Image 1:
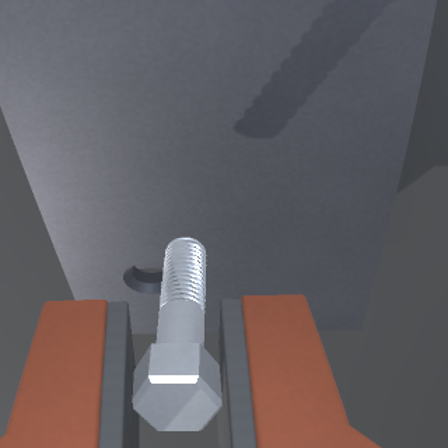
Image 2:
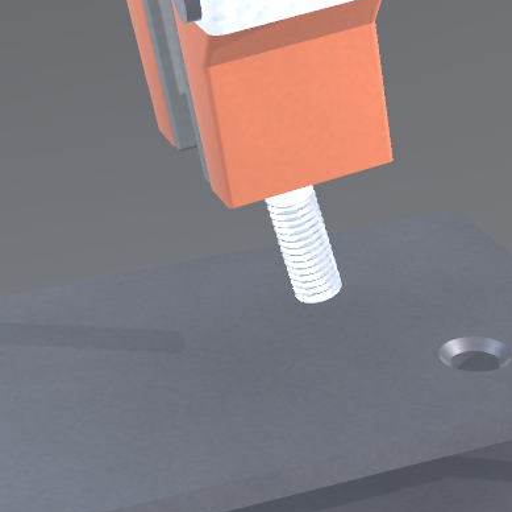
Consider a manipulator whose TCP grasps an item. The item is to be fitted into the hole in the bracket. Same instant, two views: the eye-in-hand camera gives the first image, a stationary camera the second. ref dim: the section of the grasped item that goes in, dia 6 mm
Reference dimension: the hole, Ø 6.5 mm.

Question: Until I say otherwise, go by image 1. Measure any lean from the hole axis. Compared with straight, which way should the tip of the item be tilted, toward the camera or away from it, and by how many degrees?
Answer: Toward the camera, 15°

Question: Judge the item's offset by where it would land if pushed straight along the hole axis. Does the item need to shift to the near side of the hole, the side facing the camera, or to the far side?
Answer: far

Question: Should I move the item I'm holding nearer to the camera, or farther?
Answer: I should move it farther.

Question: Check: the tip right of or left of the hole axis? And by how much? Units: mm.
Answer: right, 5.5 mm
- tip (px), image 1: [185, 252]
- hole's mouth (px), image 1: [149, 278]
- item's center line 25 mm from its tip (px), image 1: [177, 381]
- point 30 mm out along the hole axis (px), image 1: [137, 438]
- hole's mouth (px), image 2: [475, 353]
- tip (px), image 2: [319, 290]
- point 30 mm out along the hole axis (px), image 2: [483, 128]
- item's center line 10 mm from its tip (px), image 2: [297, 221]
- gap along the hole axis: 8.7 mm
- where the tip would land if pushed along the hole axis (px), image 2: [319, 353]
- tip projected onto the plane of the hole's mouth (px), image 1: [187, 208]

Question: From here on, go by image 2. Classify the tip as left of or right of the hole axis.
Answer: left

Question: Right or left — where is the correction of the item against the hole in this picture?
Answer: Right
